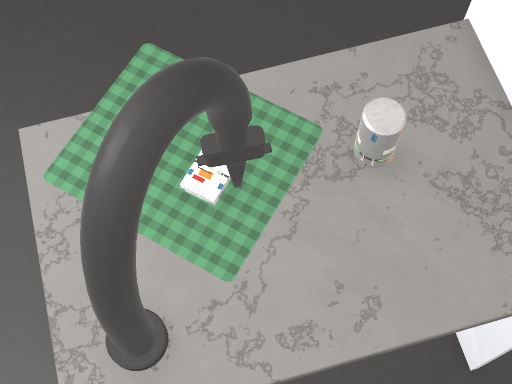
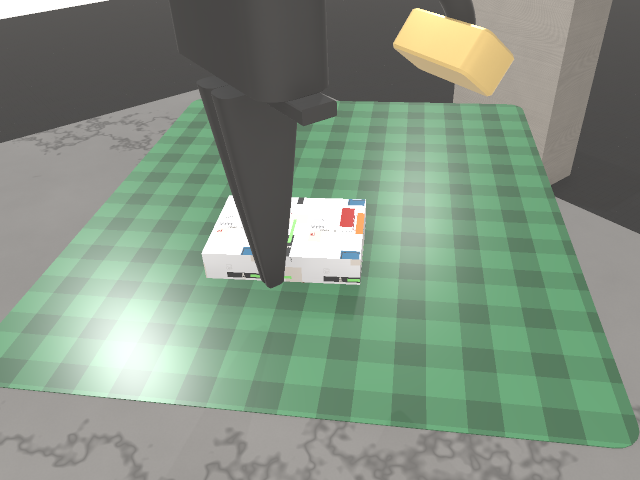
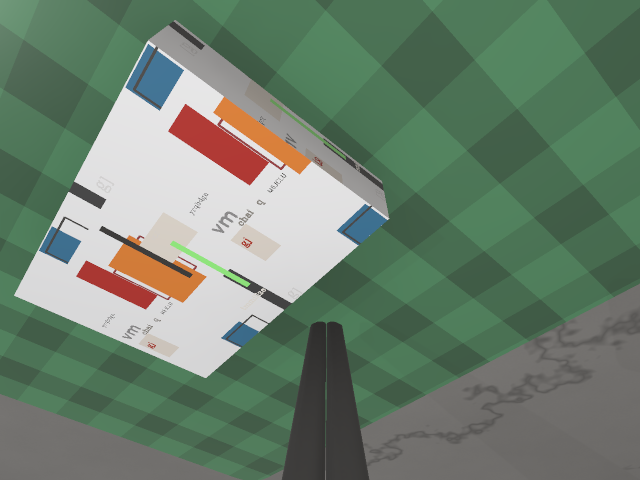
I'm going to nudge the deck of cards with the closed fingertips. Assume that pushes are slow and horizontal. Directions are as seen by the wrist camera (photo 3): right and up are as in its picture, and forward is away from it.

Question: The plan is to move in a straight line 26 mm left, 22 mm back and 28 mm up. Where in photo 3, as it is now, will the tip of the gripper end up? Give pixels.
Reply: [231, 241]

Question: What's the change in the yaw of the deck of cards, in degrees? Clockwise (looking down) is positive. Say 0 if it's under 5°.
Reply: -19

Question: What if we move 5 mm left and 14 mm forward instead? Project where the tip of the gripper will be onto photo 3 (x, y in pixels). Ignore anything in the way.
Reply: [310, 320]

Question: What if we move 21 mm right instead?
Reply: [391, 329]

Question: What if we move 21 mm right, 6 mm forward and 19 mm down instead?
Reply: [389, 380]
